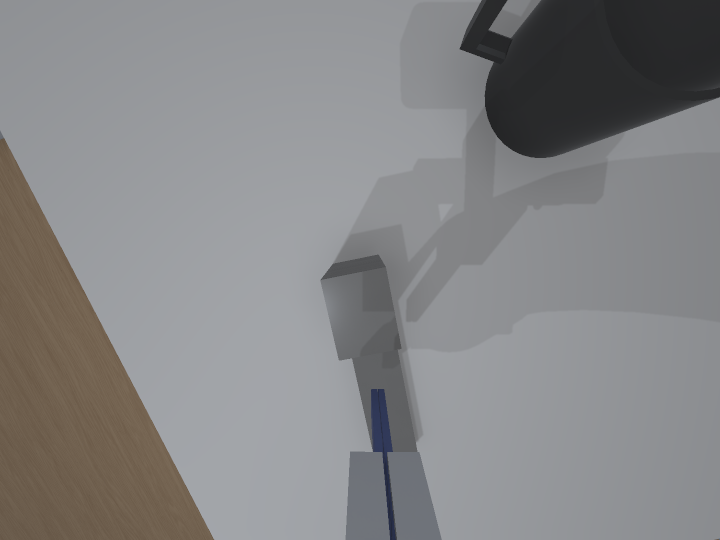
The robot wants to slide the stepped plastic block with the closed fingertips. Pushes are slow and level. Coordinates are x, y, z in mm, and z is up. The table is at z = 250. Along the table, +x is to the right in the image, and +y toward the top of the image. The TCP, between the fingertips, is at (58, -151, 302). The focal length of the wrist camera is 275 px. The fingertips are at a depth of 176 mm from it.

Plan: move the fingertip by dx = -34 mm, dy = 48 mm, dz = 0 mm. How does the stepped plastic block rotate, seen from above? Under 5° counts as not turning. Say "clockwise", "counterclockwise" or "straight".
clockwise
